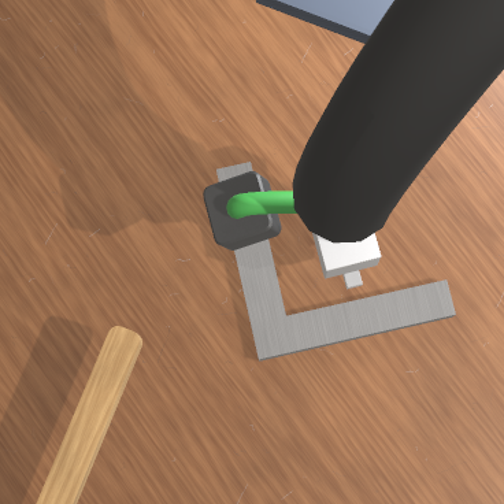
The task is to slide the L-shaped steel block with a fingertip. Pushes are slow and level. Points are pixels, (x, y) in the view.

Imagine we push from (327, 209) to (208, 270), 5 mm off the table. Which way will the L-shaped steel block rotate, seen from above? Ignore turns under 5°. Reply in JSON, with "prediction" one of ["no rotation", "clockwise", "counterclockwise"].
{"prediction": "counterclockwise"}
